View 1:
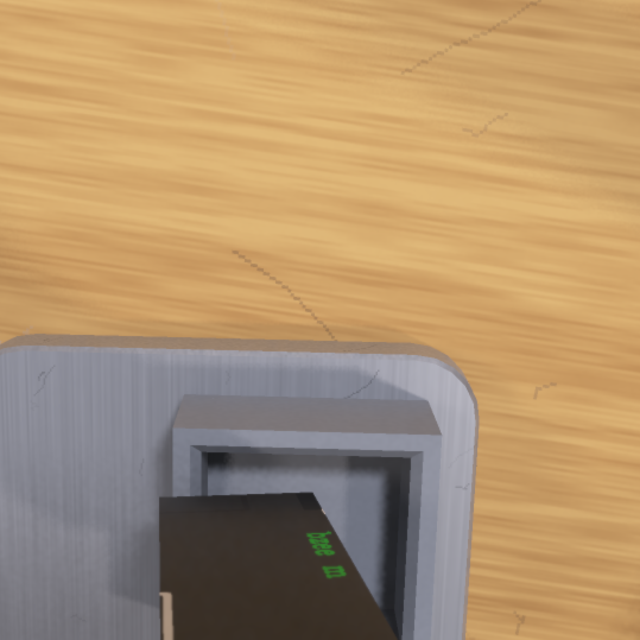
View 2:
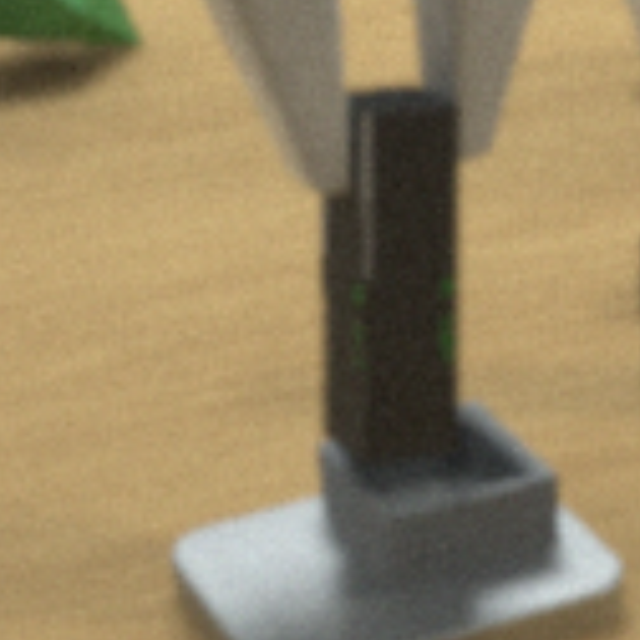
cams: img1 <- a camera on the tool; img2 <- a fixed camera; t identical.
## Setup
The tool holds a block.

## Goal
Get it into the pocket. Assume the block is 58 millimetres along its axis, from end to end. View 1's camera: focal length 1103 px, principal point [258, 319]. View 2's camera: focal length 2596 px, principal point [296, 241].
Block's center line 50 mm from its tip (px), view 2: [388, 146]
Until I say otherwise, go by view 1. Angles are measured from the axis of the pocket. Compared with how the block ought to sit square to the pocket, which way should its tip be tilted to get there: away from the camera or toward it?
Toward it
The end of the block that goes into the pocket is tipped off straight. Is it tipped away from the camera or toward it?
away
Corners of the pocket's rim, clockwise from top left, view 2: [340, 446], [467, 412], [531, 471], [398, 507]
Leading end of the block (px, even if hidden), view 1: [236, 568]
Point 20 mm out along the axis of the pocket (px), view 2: [427, 350]
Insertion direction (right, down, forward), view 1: [0.03, -0.22, 0.98]
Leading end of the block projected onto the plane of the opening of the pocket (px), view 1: [238, 551]
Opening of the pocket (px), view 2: [434, 458]
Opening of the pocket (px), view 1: [303, 556]
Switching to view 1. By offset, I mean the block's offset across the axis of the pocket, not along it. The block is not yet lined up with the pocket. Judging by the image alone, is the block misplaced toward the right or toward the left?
Toward the left
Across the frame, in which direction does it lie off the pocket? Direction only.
left
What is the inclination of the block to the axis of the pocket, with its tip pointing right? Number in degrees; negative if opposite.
-7
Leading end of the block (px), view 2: [391, 446]
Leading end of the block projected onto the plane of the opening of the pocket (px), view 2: [393, 468]
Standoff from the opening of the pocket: 4.2 mm
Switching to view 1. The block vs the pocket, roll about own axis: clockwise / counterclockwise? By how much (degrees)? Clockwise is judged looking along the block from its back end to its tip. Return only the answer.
Counterclockwise, 1 deg
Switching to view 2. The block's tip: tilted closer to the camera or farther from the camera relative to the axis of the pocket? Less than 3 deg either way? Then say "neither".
Closer
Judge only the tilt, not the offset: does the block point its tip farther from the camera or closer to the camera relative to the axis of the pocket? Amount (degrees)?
Closer, 10 deg
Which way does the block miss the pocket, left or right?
left
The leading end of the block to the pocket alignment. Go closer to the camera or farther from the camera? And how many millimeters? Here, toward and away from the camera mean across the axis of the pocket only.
Farther, 2.5 mm
